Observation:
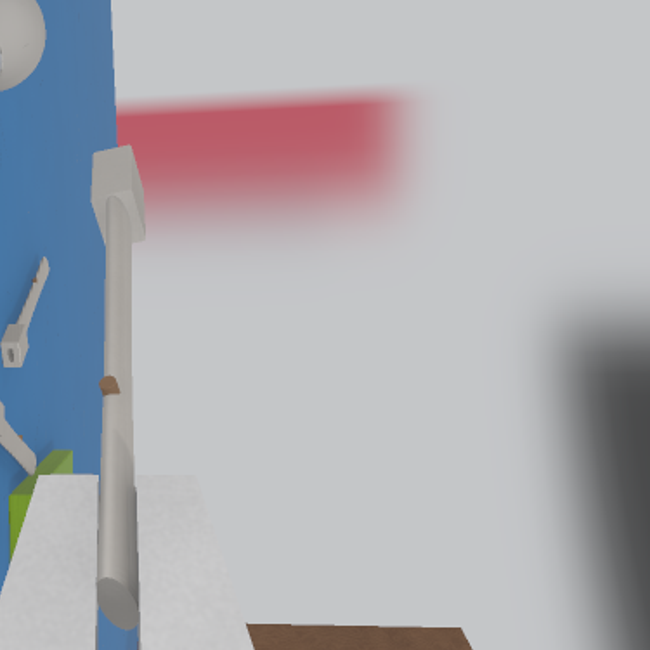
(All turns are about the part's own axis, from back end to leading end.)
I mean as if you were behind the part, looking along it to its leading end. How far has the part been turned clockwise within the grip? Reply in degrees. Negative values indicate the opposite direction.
-13.9
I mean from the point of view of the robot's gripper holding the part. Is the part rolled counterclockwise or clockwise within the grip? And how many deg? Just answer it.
counterclockwise, 13.9 degrees
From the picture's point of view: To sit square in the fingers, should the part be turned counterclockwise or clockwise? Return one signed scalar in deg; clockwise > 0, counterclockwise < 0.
13.9
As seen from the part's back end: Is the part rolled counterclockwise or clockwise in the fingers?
counterclockwise
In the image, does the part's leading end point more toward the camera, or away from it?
away
